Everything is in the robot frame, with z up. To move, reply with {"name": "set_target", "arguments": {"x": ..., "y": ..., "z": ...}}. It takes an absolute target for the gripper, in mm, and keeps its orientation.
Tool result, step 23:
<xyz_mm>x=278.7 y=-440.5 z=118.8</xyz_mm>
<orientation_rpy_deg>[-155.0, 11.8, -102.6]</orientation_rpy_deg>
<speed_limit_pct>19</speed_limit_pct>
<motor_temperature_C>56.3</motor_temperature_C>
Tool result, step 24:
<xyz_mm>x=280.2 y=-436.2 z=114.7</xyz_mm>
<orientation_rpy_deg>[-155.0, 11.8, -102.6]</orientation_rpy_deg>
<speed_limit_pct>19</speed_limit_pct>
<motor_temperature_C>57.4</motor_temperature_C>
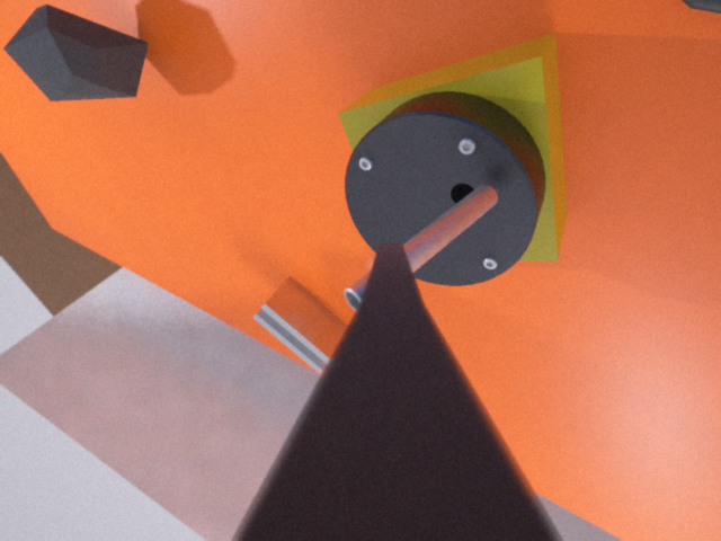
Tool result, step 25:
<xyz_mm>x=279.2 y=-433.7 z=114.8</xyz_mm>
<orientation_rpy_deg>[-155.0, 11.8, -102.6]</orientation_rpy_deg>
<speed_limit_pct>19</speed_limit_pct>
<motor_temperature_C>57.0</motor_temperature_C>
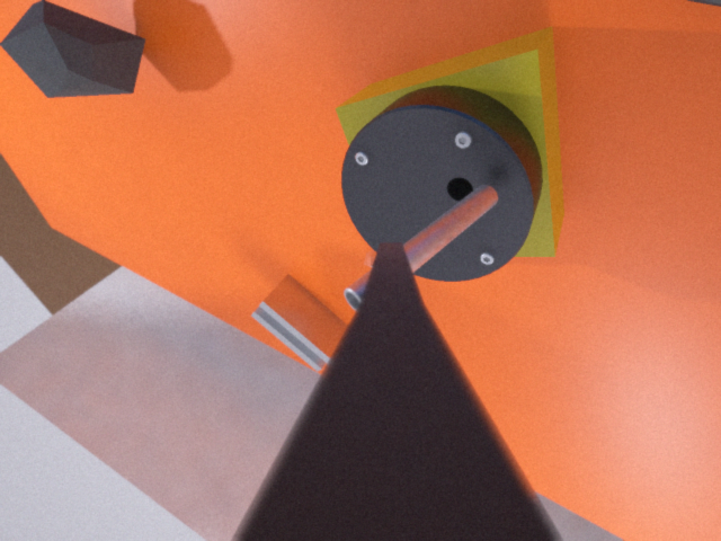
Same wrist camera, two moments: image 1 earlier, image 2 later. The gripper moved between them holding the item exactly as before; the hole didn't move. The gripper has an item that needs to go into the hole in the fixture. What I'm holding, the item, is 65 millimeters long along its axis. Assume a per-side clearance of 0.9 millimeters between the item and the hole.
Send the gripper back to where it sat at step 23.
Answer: {"name": "set_target", "arguments": {"x": 278.7, "y": -440.5, "z": 118.8}}
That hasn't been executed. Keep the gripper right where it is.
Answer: {"name": "set_target", "arguments": {"x": 279.2, "y": -433.7, "z": 114.8}}
